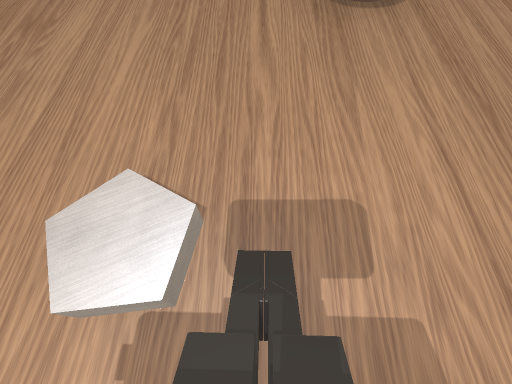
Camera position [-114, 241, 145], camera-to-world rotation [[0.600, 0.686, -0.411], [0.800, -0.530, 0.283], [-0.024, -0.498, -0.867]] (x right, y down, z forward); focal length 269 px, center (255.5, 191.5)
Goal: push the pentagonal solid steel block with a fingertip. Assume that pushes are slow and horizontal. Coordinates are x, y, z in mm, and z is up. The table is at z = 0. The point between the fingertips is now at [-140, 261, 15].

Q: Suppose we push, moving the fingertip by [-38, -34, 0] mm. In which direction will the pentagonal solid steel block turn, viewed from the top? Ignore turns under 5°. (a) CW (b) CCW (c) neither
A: c

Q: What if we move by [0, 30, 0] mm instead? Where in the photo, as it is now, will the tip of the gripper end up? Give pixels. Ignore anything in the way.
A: [310, 232]

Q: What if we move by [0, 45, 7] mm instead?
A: [334, 210]
